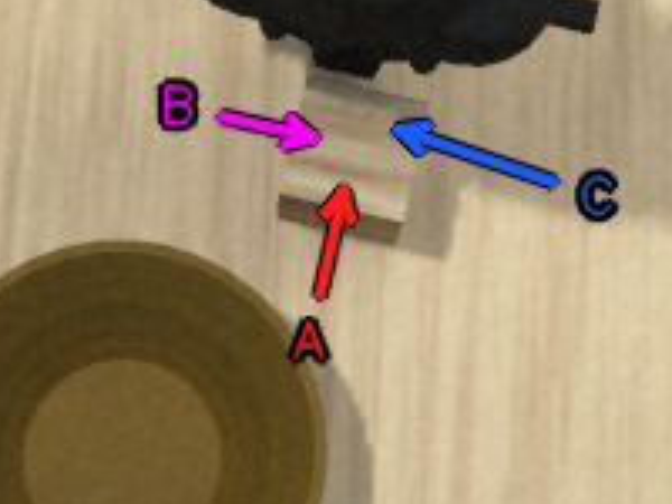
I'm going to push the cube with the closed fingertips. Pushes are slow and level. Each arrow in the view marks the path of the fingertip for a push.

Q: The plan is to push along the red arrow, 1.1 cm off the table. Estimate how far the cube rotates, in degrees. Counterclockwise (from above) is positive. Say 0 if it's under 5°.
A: 0
